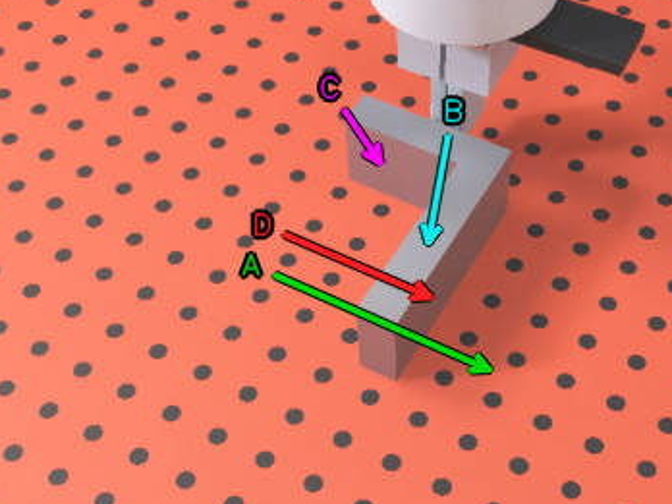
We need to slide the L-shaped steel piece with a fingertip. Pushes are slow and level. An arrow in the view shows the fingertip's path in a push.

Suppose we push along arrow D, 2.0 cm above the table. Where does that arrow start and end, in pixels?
From (285, 235) to (429, 296)

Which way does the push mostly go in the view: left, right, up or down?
right

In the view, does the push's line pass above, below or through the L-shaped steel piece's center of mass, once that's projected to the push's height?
Below it

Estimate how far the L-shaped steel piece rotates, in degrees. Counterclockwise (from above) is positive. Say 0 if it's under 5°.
22
